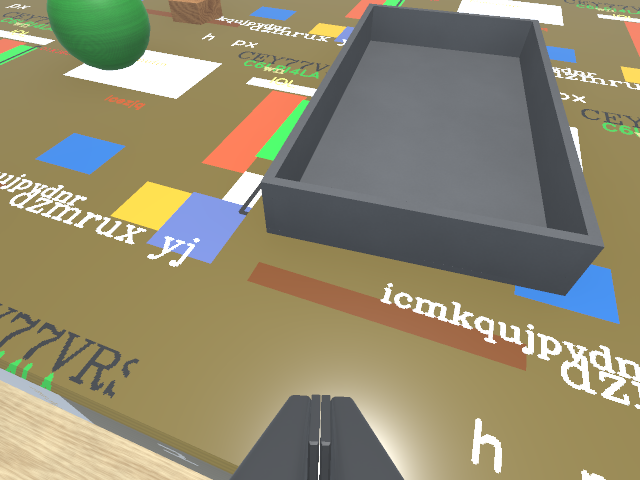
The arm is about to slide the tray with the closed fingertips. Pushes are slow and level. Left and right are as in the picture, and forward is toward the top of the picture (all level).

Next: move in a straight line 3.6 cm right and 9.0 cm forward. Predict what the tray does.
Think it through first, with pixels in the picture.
The push goes from (320, 413) to (403, 196).
In the picture, it goes mostly up.
The center of mass is at (432, 111).
The push's line passes through the center of mass.
Pushing up, through the center of mass, slides it with almost no turn.
Answer: It slides along with almost no turn.

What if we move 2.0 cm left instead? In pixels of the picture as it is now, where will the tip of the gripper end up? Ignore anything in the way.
(247, 413)
